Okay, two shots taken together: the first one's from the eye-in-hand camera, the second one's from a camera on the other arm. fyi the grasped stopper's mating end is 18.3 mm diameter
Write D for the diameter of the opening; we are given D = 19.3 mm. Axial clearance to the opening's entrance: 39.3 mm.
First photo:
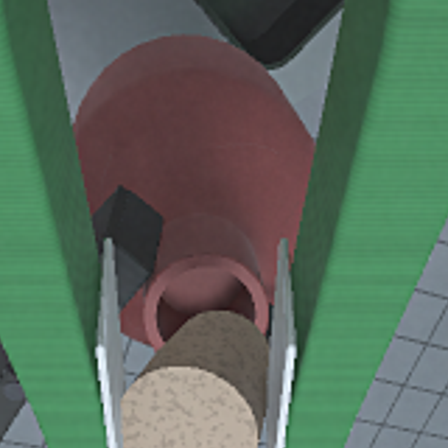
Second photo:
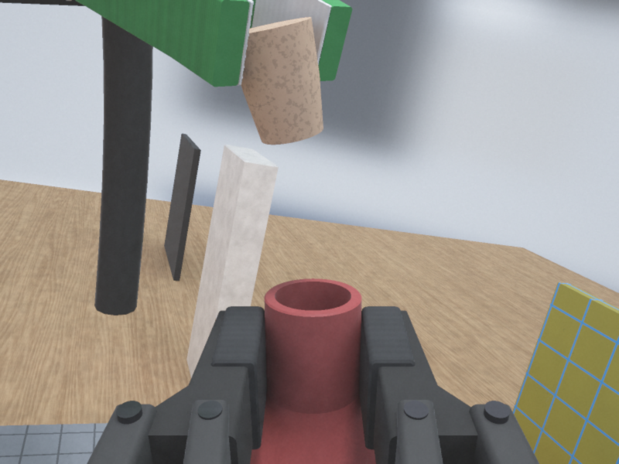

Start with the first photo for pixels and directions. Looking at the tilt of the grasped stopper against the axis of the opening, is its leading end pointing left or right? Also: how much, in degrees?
Right, 14.5 degrees

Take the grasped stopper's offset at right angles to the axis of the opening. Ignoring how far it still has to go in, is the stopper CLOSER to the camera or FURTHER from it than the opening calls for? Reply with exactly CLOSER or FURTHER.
CLOSER

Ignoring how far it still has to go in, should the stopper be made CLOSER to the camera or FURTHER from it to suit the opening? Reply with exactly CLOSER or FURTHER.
FURTHER

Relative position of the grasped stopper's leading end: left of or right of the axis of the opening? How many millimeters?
Right, 2 mm

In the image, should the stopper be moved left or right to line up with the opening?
Left
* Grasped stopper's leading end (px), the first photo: [221, 358]
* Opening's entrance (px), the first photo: [205, 316]
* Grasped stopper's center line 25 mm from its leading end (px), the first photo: [186, 434]
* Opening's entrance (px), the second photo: [313, 295]
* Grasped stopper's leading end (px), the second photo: [292, 134]
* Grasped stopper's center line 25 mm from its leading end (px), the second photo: [268, 26]
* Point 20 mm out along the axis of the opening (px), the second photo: [313, 217]
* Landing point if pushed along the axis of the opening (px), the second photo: [293, 285]
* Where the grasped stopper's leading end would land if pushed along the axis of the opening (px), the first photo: [208, 273]

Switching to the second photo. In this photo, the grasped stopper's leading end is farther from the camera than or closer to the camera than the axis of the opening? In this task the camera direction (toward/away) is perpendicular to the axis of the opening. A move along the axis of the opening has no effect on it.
Farther

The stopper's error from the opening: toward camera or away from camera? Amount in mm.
Away from camera, 7 mm.
